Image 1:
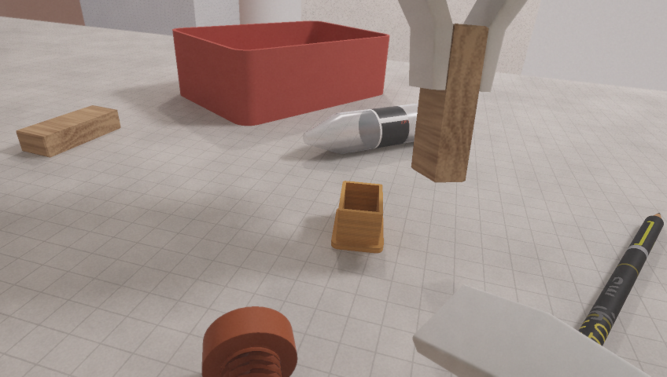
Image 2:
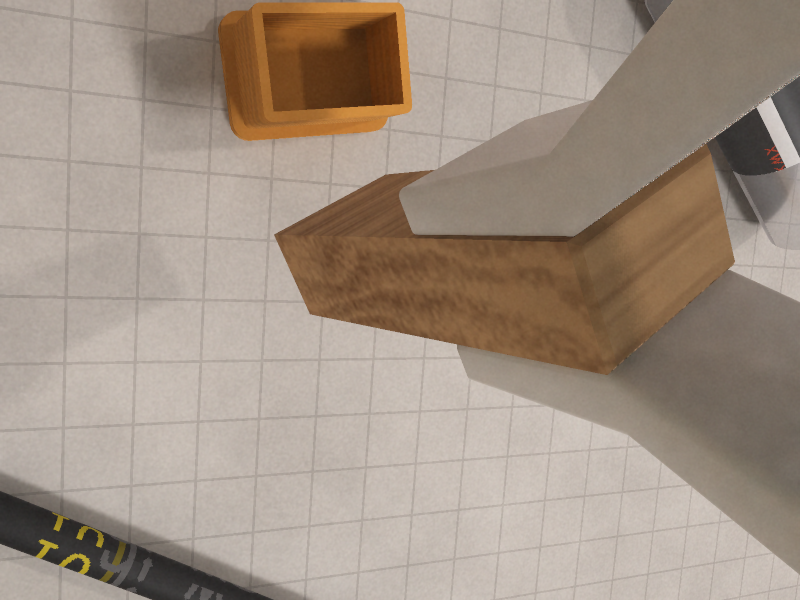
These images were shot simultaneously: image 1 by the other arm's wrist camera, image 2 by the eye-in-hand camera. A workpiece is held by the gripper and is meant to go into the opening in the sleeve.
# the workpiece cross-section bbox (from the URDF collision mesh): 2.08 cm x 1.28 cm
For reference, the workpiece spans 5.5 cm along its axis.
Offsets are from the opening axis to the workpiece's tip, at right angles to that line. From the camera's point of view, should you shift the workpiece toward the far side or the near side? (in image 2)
The far side

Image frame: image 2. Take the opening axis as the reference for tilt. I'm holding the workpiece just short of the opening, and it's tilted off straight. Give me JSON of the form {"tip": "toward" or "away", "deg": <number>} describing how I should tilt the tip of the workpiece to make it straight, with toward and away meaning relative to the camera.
{"tip": "away", "deg": 12}

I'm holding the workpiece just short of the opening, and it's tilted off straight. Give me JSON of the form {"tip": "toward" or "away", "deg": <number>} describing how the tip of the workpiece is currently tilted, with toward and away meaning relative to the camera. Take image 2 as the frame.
{"tip": "toward", "deg": 12}

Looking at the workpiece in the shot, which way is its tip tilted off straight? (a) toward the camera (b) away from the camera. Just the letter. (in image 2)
a

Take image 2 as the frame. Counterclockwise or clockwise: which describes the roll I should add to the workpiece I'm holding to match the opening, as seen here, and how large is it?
Clockwise, 19°.

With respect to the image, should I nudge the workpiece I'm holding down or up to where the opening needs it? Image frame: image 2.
up

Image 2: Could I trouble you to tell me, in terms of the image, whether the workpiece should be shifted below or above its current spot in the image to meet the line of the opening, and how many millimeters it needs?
Above, 27.9 mm

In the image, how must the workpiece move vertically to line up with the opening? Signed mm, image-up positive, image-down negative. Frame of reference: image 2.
+27.9 mm
